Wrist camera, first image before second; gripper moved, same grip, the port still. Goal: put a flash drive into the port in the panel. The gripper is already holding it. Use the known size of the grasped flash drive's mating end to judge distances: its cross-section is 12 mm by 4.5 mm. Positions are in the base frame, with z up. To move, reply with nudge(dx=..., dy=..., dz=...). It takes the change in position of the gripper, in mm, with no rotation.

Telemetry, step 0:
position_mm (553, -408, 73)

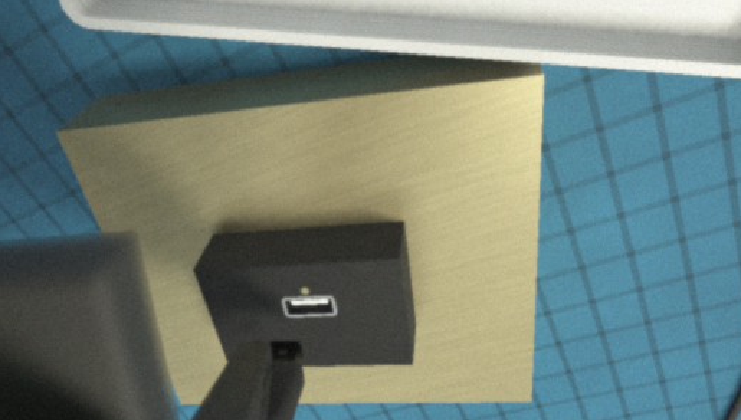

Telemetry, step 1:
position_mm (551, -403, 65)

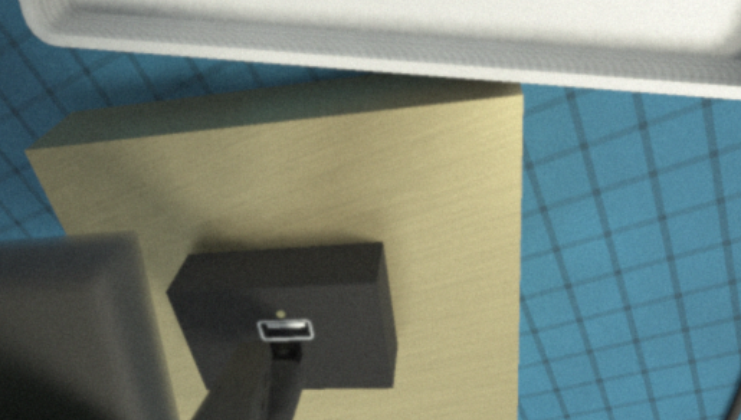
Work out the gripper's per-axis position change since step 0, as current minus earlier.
(-2, 5, -8)
